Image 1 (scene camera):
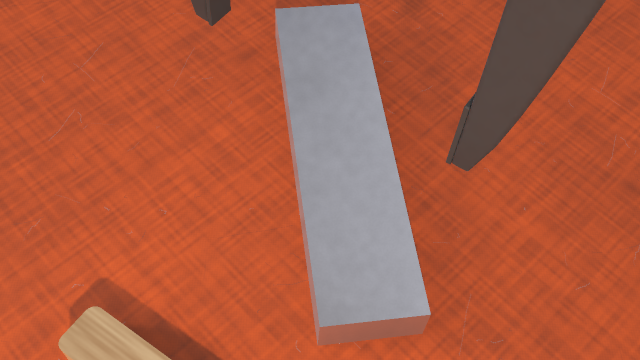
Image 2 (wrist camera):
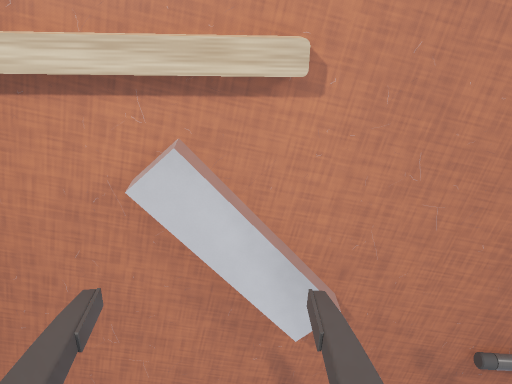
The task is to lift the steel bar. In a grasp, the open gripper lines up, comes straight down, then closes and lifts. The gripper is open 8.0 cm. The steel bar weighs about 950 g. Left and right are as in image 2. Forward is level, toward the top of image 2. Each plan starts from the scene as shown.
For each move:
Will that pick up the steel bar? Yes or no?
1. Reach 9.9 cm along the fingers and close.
No
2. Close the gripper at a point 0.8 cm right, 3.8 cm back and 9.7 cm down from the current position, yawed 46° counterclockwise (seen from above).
Yes
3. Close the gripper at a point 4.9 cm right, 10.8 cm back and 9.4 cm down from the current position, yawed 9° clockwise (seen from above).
No
